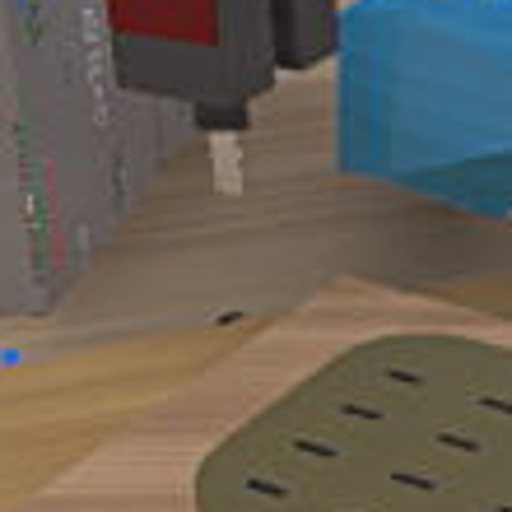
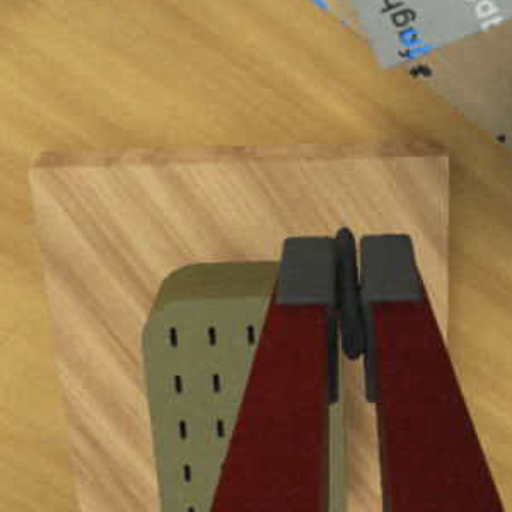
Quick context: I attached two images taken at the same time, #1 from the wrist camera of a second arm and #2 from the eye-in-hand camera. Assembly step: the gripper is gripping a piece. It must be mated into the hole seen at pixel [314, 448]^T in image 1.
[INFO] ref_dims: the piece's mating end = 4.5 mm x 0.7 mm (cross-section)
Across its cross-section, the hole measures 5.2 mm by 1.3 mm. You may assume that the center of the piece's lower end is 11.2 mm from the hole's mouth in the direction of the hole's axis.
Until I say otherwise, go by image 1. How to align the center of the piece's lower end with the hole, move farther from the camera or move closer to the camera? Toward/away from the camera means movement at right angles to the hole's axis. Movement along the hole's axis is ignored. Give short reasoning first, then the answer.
Image 1: leading end at (231, 192), hole at (314, 448)
Image 2: leading end at (342, 224), hole at (212, 336)
Let g be the gap along the axis, d the offset away from image 1's camera, and s the offset to the right in image 1
s ≈ -7.4 mm
In image 1 it looks 34.4 mm out along the axis: 0.85 g + 0.53 d + 0.01 s = 34.4
In image 2 it looks -24.6 mm out along the axis: 0.66 g - 0.61 d + 0.43 s = -24.6
Solving: g = 11.1 mm, d = 47.2 mm
Answer: Closer
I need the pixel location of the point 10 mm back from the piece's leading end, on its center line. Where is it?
(221, 120)
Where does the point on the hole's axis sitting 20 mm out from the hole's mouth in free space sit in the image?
(302, 290)
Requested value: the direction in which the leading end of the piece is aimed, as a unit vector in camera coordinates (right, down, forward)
[0.08, 0.86, 0.50]
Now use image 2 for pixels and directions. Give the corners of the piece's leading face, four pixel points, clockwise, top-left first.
(340, 214), (344, 214), (344, 234), (341, 234)
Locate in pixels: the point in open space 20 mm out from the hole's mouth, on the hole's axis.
(195, 407)
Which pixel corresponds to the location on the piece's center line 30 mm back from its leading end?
(350, 316)
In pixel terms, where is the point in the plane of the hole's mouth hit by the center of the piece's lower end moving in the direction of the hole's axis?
(342, 195)
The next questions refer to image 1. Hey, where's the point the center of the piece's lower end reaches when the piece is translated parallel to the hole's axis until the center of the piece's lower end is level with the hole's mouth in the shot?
(238, 268)
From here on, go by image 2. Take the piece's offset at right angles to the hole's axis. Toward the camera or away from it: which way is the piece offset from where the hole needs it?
Toward
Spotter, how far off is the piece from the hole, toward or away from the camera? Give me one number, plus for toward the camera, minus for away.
+40.5 mm
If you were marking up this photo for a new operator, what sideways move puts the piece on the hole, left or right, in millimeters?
Left, 25.2 mm
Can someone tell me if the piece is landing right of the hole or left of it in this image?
It's landing right of it.
